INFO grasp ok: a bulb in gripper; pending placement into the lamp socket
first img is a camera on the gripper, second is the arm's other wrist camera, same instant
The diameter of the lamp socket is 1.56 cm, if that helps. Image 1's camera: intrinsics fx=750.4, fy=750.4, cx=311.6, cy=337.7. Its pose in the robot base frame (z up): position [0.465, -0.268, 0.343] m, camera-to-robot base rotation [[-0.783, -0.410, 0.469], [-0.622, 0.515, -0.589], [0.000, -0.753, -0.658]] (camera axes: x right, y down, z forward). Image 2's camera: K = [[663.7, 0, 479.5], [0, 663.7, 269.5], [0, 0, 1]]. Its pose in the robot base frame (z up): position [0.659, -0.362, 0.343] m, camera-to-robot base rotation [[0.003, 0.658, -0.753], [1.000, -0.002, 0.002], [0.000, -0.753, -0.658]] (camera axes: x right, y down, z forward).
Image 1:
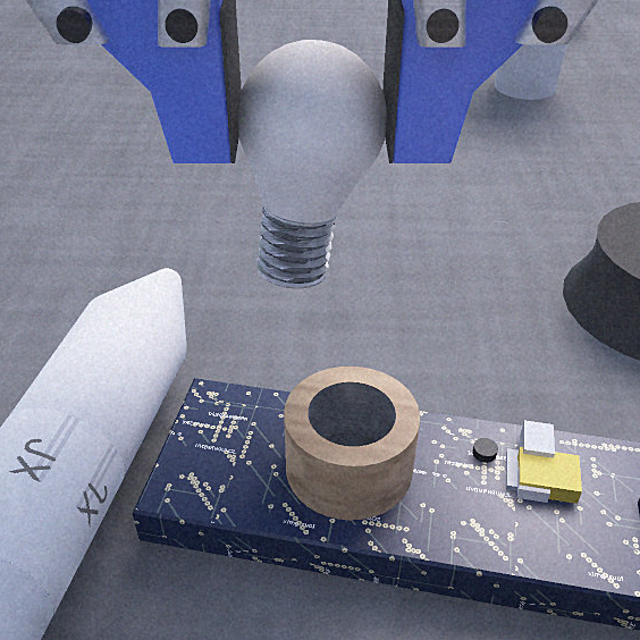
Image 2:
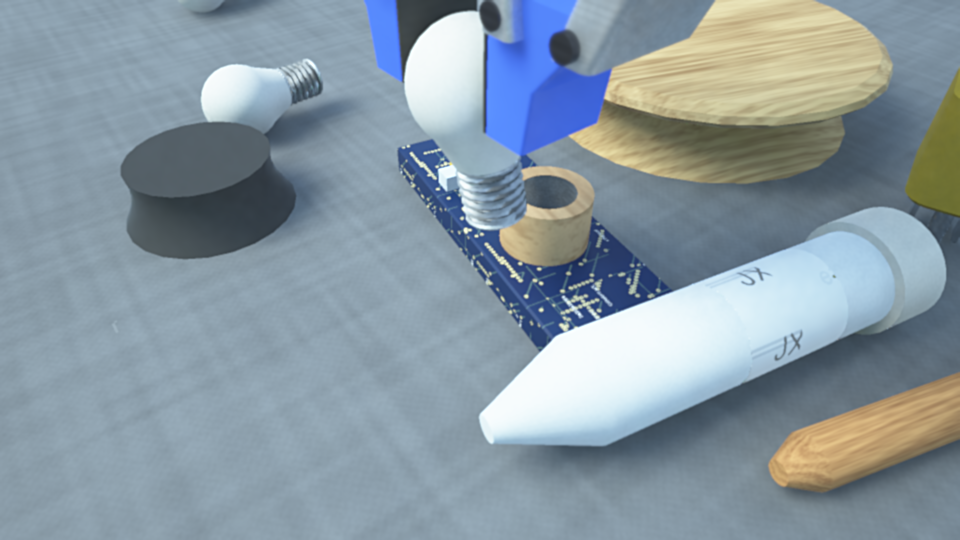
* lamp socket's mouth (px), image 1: (351, 412)
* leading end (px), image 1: (291, 271)
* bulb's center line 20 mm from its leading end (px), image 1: (304, 174)
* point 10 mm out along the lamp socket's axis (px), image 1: (353, 371)
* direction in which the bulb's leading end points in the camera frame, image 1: [-0.13, 0.81, 0.57]
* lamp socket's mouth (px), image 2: (547, 191)
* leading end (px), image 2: (496, 212)
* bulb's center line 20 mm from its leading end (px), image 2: (481, 130)
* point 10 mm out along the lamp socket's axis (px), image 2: (550, 157)
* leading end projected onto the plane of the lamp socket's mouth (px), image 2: (495, 253)
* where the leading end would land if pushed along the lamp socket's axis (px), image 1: (292, 317)
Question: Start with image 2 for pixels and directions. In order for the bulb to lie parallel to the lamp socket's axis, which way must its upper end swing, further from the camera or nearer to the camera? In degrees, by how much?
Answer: 1.4° nearer
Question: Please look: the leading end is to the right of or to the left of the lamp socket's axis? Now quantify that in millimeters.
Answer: 11.7 mm left
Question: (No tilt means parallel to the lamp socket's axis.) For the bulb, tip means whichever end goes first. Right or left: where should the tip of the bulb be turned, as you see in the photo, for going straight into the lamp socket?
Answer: left
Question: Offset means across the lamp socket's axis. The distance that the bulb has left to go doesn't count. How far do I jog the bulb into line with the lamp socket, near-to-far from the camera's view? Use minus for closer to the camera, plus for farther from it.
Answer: +26.2 mm
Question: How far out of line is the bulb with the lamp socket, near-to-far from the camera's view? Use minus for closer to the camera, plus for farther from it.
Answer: -26.2 mm
